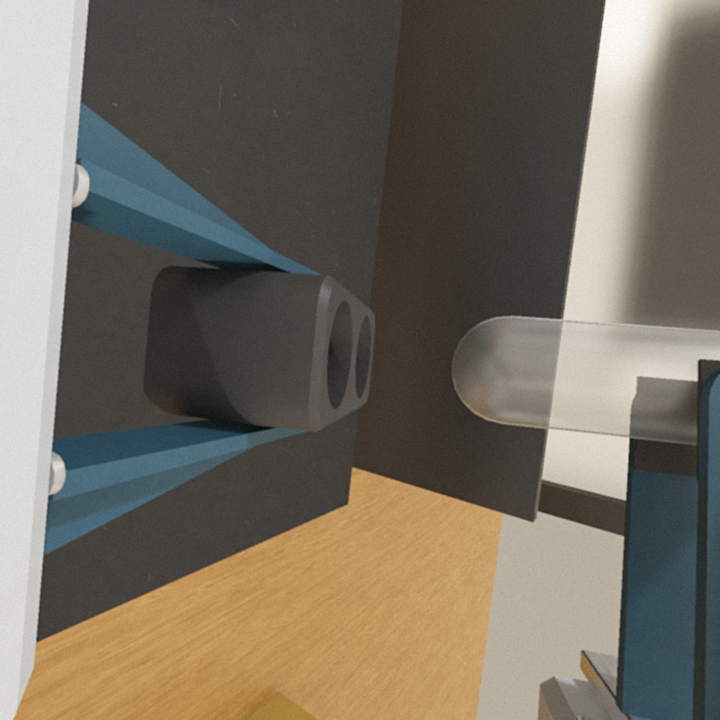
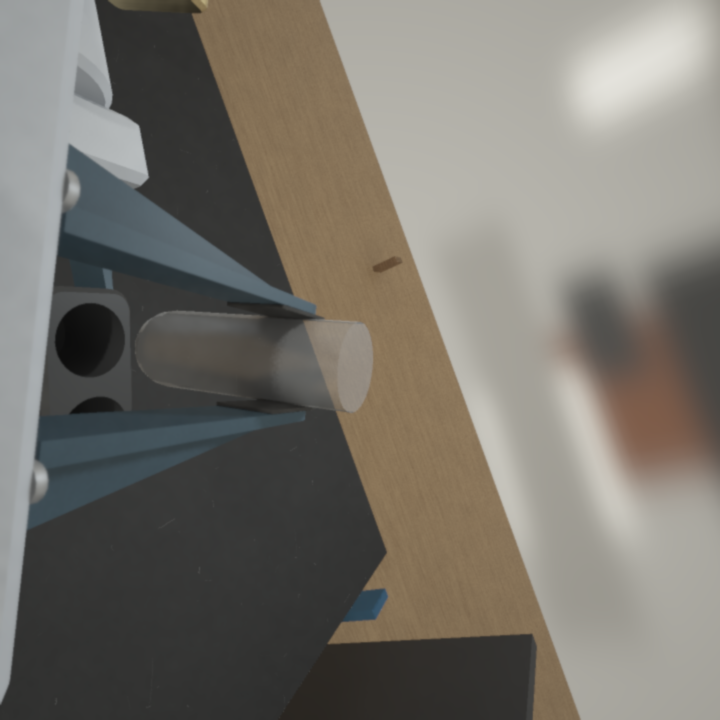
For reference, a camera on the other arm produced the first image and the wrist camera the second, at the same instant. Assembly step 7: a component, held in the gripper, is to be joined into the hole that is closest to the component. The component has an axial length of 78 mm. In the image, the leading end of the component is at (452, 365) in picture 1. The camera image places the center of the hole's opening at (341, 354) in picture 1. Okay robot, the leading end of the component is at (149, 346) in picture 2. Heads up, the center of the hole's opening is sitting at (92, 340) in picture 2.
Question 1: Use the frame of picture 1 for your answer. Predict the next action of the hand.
It's lined up and straight, so slide it straight in.
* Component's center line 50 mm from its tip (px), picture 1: (677, 385)
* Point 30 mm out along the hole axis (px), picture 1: (461, 365)
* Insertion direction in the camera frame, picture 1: [-0.98, -0.09, 0.17]
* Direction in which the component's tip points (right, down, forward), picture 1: [-0.98, -0.09, 0.17]
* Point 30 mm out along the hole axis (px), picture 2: (153, 346)
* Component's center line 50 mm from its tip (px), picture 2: (271, 358)
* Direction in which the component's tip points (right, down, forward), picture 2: [-0.93, -0.09, 0.37]
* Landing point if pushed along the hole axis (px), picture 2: (92, 340)
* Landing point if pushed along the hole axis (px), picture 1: (341, 354)

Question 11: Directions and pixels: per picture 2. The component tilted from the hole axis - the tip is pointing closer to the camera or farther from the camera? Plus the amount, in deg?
0.0°
